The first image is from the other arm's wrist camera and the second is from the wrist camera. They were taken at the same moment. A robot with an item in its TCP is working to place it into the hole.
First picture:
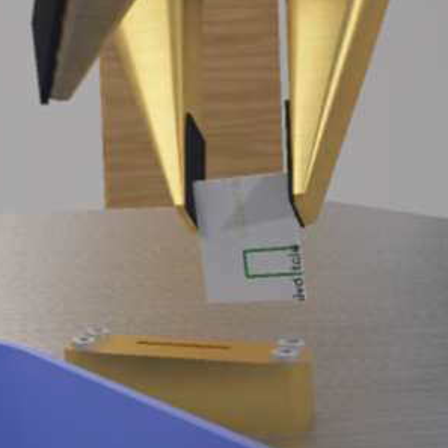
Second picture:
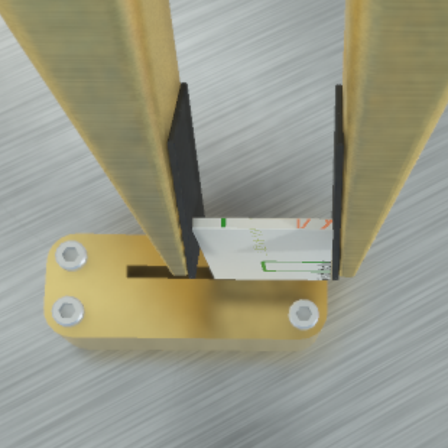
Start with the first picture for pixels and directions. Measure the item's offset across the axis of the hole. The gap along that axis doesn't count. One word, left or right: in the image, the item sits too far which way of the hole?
right

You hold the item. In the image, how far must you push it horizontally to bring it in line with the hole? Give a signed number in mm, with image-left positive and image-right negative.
+18.7 mm

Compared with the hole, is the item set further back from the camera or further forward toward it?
Further forward

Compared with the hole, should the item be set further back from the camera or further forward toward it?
Further back

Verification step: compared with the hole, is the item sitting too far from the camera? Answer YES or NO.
NO

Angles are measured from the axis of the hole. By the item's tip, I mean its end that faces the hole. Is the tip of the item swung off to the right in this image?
Yes.

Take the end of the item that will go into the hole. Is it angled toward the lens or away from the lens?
Toward the lens

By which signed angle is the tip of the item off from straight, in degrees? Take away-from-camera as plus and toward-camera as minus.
-2°
